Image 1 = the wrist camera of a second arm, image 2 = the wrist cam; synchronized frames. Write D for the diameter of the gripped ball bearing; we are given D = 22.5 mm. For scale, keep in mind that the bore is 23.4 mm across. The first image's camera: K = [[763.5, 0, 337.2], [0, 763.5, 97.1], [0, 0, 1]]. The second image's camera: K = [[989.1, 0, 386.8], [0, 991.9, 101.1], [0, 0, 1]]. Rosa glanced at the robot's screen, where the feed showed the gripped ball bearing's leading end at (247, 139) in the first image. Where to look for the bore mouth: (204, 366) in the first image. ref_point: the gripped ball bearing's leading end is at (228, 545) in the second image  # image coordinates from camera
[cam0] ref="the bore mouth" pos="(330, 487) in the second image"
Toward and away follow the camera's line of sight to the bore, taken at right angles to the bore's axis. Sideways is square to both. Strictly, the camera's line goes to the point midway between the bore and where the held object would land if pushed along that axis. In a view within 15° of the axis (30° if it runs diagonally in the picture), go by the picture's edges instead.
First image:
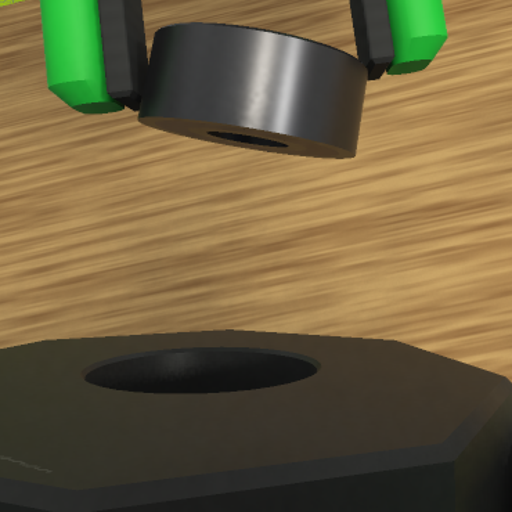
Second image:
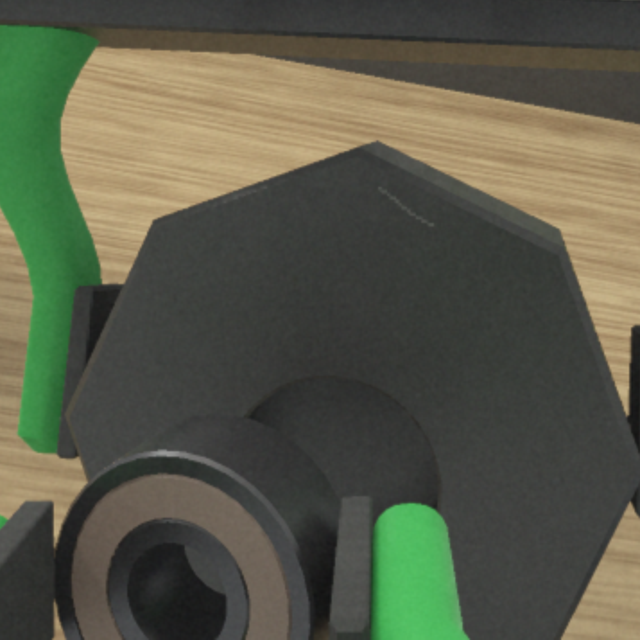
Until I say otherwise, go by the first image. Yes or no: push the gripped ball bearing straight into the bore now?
No. Swing the gripped ball bearing's tail end 9° left, pivoting on its leading end. Shift the gripped ball bearing 4 mm left and 4 mm away from the camera. Then push it straight in.
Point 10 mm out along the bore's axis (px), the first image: (206, 267)
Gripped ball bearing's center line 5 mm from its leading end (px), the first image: (256, 92)
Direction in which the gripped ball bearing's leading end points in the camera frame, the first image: [-0.15, 0.97, -0.17]
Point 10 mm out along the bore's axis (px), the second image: (310, 527)
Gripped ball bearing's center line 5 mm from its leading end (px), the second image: (201, 573)
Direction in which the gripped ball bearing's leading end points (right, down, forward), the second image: [0.28, -0.02, 0.96]
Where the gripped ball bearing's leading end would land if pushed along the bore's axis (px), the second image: (291, 449)
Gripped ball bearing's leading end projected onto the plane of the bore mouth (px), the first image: (243, 374)
